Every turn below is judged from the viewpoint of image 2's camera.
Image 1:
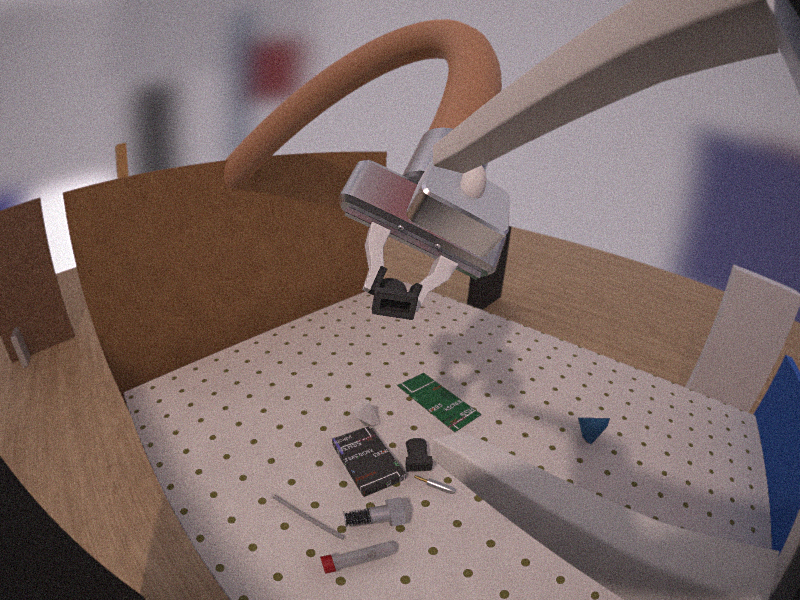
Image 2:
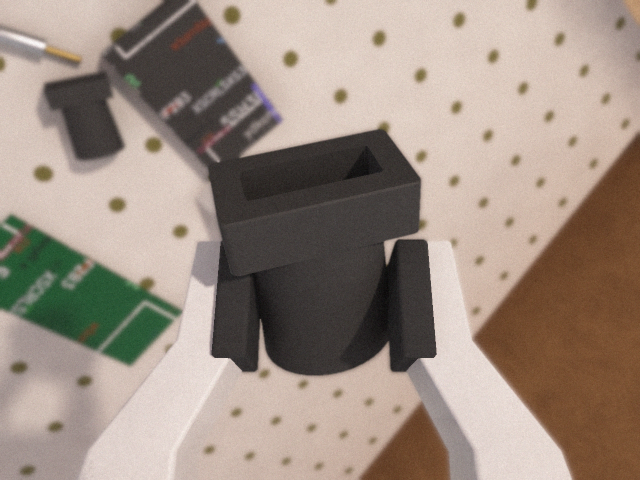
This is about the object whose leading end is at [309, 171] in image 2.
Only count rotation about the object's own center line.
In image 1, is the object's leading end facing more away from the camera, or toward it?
toward

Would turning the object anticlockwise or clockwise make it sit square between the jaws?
clockwise

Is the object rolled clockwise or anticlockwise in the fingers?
anticlockwise
